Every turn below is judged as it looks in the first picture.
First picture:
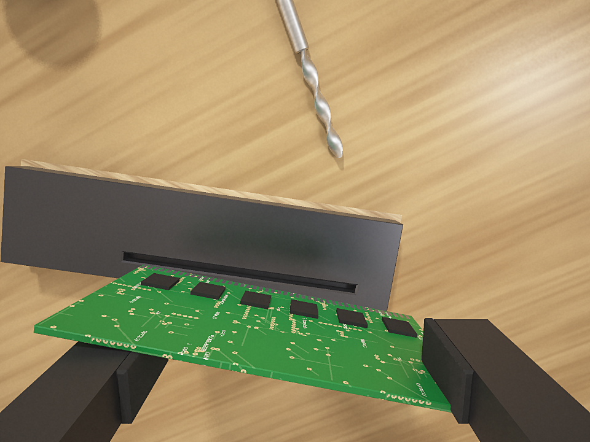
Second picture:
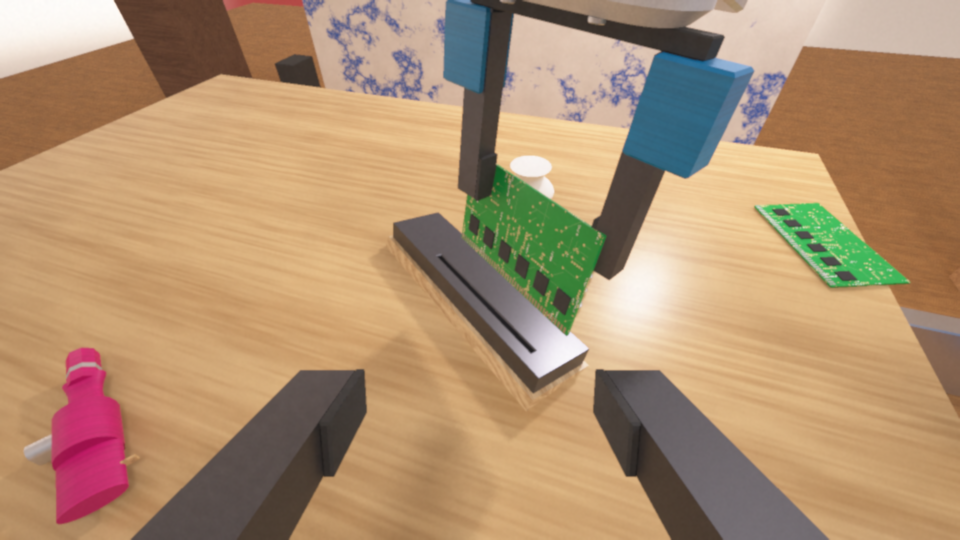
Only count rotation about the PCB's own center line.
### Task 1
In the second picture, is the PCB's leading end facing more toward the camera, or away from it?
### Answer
Away
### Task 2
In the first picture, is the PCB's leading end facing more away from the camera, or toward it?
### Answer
Away
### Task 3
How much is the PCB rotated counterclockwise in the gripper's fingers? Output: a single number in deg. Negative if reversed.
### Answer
-11
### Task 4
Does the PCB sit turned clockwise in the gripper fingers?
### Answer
Yes
